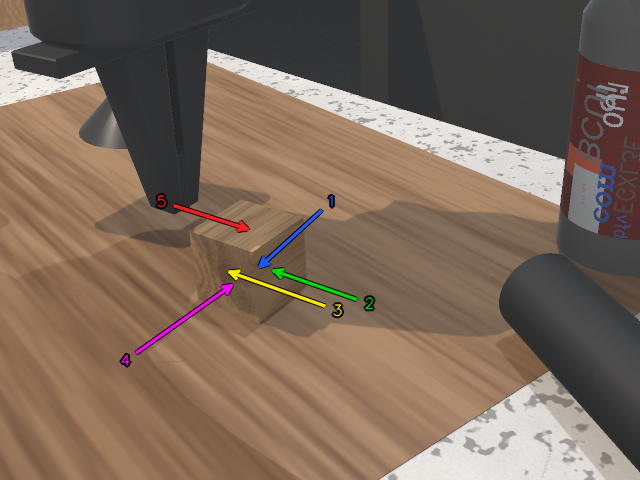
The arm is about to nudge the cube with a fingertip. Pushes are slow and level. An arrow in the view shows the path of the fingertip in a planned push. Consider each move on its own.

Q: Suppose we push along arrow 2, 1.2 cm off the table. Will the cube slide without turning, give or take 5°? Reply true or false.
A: true

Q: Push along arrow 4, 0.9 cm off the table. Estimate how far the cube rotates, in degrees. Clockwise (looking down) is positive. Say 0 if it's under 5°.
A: 0
